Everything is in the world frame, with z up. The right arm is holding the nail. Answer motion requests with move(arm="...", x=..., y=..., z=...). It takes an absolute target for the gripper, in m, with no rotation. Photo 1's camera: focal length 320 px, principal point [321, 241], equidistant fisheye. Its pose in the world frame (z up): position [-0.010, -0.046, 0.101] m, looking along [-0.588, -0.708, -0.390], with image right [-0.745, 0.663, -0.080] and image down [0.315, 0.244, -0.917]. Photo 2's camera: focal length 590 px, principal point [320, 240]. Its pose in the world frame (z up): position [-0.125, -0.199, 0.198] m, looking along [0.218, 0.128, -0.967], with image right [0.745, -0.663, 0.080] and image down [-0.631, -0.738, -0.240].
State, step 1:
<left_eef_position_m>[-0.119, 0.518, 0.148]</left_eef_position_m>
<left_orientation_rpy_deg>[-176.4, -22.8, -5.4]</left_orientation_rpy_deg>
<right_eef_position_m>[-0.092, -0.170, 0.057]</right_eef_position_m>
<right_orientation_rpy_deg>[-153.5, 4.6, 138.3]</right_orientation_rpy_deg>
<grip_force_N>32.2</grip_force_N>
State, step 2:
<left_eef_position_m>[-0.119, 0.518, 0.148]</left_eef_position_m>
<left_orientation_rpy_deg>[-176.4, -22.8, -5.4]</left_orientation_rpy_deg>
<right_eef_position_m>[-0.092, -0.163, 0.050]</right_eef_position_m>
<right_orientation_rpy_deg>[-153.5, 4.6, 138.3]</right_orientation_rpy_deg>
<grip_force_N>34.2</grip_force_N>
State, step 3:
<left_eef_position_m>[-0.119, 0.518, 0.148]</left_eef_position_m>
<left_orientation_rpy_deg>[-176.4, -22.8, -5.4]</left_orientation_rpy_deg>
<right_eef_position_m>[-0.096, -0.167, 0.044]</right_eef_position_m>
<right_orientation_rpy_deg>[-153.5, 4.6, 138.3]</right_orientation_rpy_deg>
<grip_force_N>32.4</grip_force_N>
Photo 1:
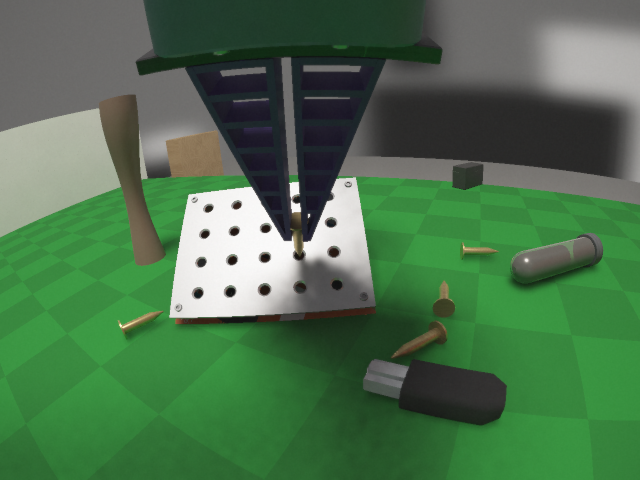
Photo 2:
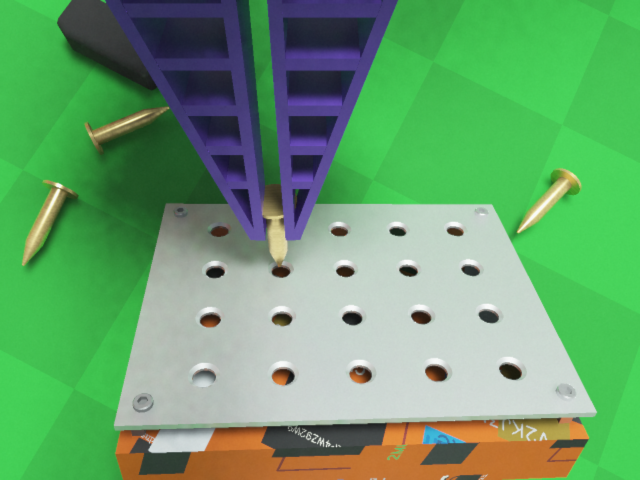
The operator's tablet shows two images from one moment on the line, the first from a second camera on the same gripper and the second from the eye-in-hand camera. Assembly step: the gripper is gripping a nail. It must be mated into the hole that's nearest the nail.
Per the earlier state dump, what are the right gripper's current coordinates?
[-0.096, -0.167, 0.044]
